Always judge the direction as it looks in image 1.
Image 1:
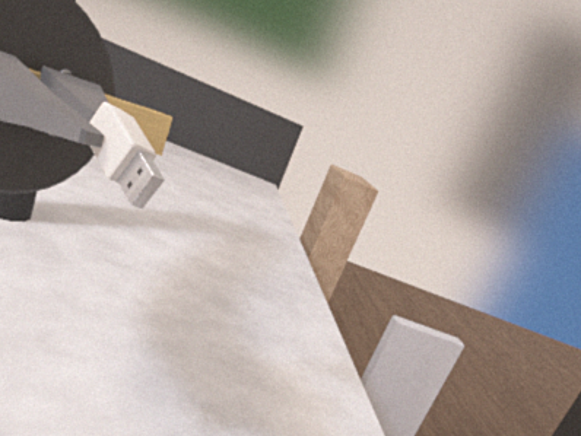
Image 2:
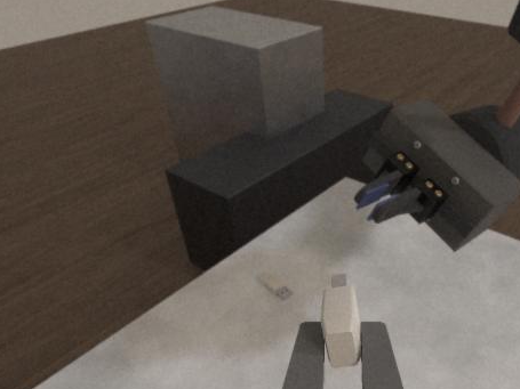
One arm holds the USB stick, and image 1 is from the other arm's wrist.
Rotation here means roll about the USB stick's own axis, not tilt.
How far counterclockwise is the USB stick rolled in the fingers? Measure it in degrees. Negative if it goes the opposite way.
-9
